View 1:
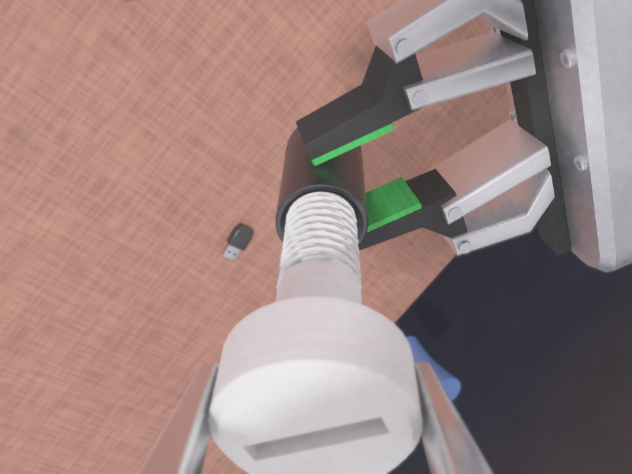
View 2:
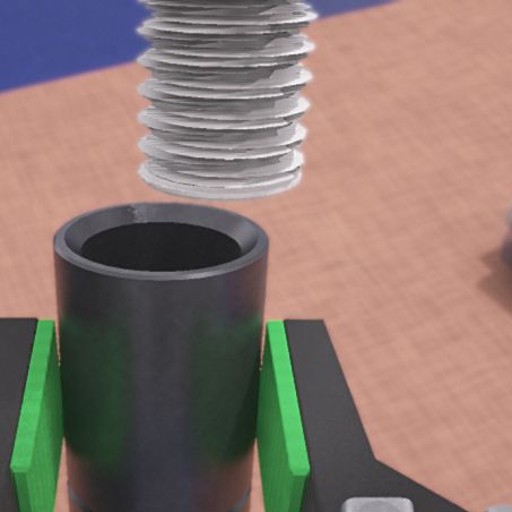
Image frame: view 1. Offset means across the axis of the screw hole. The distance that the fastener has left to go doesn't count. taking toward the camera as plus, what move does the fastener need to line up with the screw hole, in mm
-7.6 mm

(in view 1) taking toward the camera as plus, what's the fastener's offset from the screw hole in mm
+7.6 mm

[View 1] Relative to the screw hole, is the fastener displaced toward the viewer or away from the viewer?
Toward the viewer
